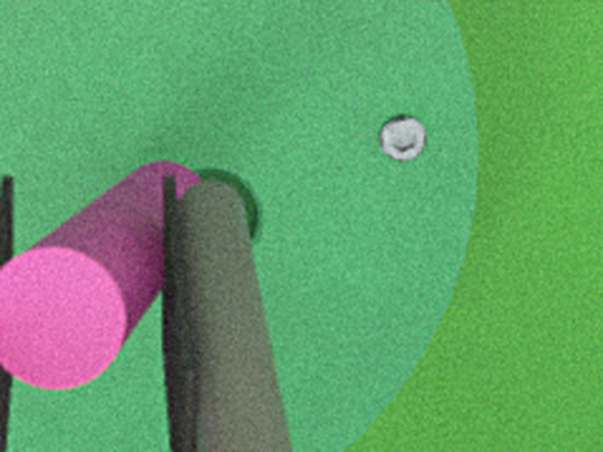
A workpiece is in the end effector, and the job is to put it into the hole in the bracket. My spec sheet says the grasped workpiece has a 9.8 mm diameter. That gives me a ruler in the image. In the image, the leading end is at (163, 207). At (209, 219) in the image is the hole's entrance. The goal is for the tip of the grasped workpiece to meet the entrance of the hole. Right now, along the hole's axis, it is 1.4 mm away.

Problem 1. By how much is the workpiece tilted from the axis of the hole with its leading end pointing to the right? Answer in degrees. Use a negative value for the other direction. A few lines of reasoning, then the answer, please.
Leading end at (163, 207)
50 mm back along its center line: (94, 277)
If it were straight, that would be at (170, 417)
The difference has a component of 65.2 px to the left
At about 12.75 px/mm, that's 65.2 / 12.75 = 5.1 mm
Its back end leans asin(5.1 / 50) = 6° that way, so its leading end points to the right
Answer: +6

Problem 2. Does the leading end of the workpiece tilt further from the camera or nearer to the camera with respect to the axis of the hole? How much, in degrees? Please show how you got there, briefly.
Leading end at (163, 207)
50 mm back along its center line: (94, 277)
If it were straight, that would be at (170, 417)
The difference has a component of 136.7 px nearer to the camera
At about 11.77 px/mm, that's 136.7 / 11.77 = 11.6 mm
Its back end leans asin(11.6 / 50) = 13° that way, so its leading end points further from the camera
Answer: further, 13 degrees

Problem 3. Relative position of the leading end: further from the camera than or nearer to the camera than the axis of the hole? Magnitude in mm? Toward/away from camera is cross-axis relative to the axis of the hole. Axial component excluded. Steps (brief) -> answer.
Leading end at (163, 207), hole at (209, 219)
Gap along the axis ≈ 1.4 mm
Pushed straight in, it lands at (162, 203)
Its miss has a component of 20.0 px nearer to the camera
Scale that way ≈ 9.06 px/mm
Offset = 20.0 / 9.06 = 2.2 mm
Answer: nearer, 2.2 mm

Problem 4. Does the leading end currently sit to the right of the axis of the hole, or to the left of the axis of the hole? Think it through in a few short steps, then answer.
Leading end at (163, 207), hole at (209, 219)
Gap along the axis ≈ 1.4 mm
Pushed straight in, it lands at (162, 203)
Its miss has a component of 45.3 px to the left
Scale that way ≈ 9.61 px/mm
Offset = 45.3 / 9.61 = 4.7 mm
Answer: left

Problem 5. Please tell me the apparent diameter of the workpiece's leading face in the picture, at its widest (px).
94 px

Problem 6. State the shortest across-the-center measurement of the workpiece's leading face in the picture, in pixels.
92 px
